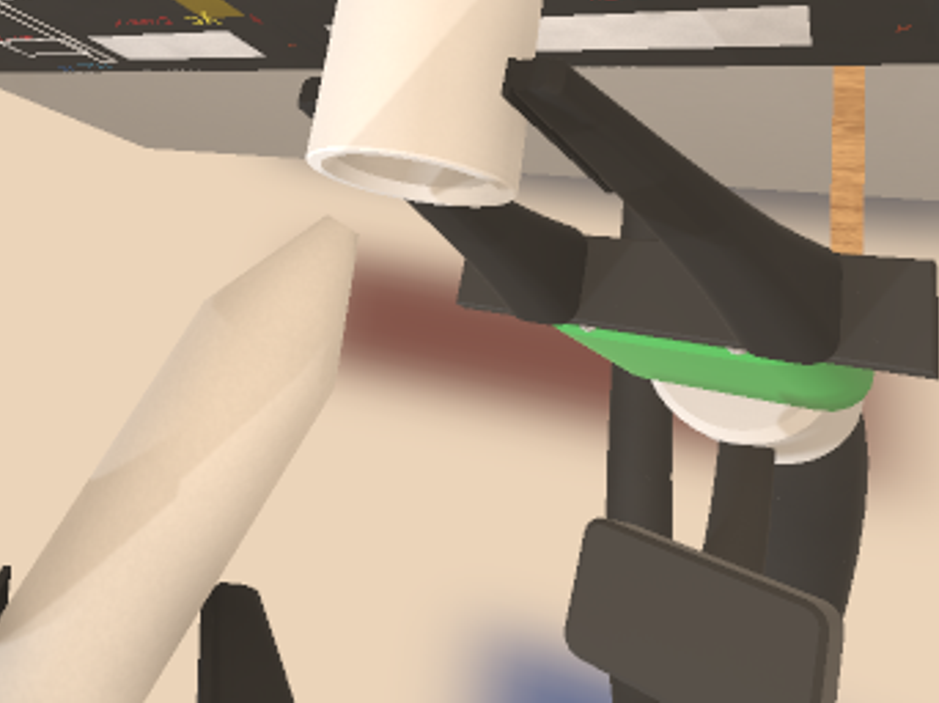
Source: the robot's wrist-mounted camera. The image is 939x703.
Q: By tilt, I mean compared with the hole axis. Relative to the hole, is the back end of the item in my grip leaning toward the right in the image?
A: No
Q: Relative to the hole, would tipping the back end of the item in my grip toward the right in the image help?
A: Yes
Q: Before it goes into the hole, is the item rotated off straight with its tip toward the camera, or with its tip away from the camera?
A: It's rotated with its tip toward the camera.
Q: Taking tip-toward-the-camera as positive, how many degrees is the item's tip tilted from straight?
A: 3 degrees
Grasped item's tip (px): (342, 225)
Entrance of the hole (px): (408, 180)
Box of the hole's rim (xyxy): [333, 158, 485, 200]
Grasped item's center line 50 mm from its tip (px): (154, 525)
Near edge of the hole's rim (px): (414, 163)
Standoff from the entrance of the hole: 8.9 mm
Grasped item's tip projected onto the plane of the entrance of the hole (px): (353, 168)
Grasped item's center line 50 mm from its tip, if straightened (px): (274, 592)
